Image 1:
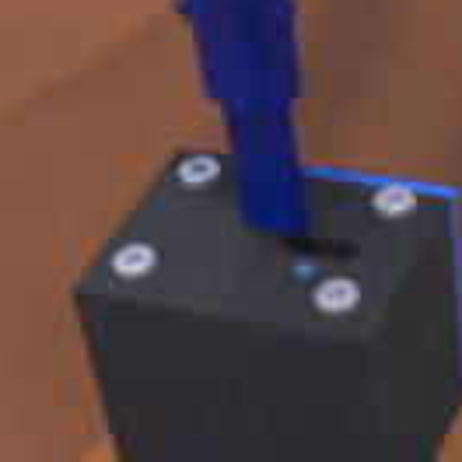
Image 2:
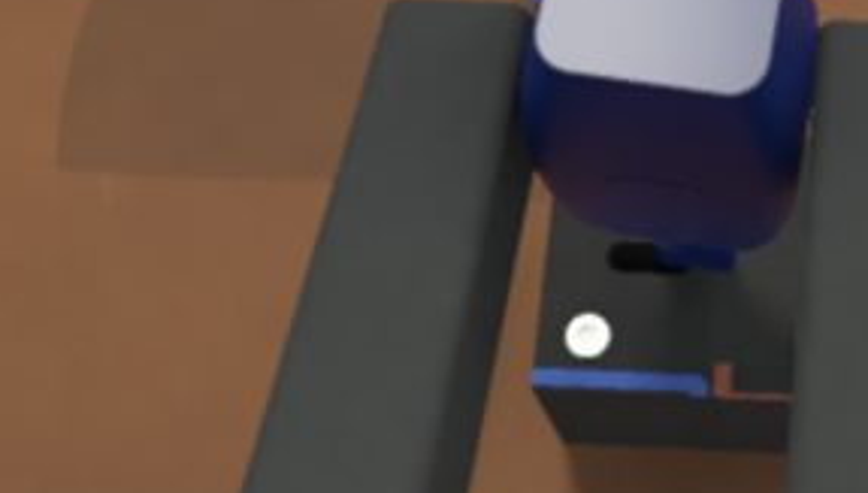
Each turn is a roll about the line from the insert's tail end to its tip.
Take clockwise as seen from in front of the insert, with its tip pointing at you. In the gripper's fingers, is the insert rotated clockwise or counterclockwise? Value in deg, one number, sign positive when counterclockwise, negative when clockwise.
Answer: +5
